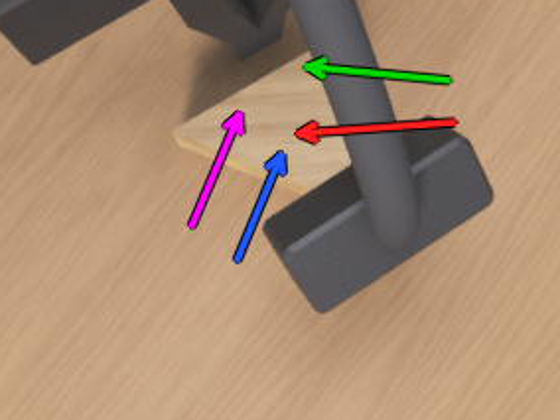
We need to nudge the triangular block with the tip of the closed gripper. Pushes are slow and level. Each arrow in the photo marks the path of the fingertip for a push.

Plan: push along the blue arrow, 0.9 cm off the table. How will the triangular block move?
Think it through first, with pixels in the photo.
The push goes from (237, 259) to (281, 155).
In the photo, it goes mostly up.
The center of mass is at (290, 130).
The push's line passes through the center of mass.
Pushing up, through the center of mass, slides it with almost no turn.
Answer: It slides along with almost no turn.
